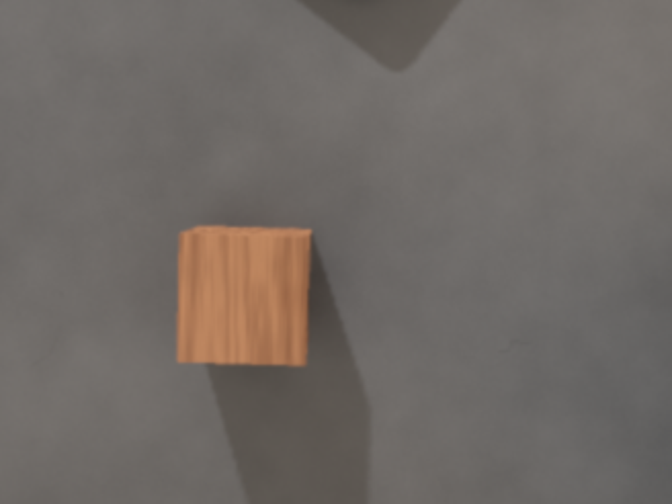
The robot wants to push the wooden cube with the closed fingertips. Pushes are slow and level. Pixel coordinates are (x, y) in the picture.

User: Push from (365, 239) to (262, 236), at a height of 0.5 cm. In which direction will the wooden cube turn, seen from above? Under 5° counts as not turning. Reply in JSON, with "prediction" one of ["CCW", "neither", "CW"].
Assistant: {"prediction": "CCW"}
